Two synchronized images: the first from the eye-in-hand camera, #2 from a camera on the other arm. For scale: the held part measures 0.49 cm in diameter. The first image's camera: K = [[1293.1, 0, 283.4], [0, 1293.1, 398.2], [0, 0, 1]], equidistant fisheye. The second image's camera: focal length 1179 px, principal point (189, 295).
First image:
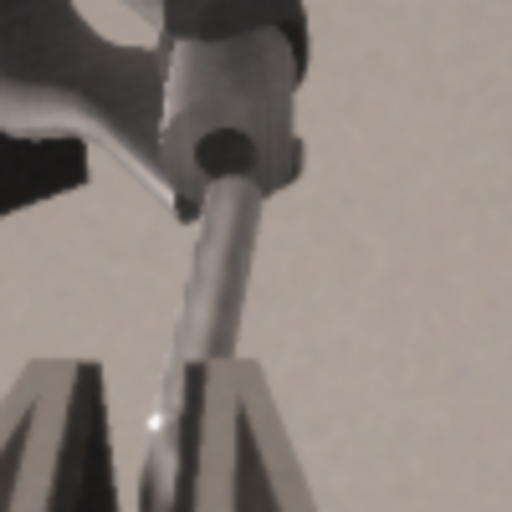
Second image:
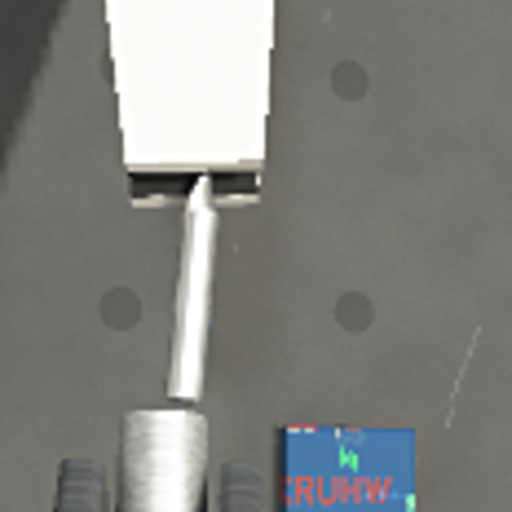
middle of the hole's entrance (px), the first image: (226, 154)
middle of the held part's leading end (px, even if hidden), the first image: (235, 195)
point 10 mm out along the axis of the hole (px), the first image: (222, 225)
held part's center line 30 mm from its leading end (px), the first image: (176, 473)
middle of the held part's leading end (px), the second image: (183, 402)
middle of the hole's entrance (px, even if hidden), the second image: (163, 420)
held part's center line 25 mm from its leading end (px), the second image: (200, 221)
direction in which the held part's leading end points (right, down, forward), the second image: [-0.09, 0.97, -0.21]
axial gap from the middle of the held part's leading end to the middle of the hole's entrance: 2.5 mm
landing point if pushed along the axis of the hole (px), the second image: (182, 421)
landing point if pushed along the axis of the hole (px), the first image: (236, 178)
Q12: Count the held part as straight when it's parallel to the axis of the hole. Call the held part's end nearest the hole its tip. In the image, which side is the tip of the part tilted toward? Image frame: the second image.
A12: Left
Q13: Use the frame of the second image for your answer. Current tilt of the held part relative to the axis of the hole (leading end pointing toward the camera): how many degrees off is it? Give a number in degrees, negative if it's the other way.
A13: -7
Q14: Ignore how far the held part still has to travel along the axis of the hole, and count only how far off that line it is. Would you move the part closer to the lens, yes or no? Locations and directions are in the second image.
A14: Yes
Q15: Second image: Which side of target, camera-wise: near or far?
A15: Far.
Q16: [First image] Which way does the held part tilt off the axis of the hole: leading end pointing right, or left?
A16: right
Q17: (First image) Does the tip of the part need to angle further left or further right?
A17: Further left
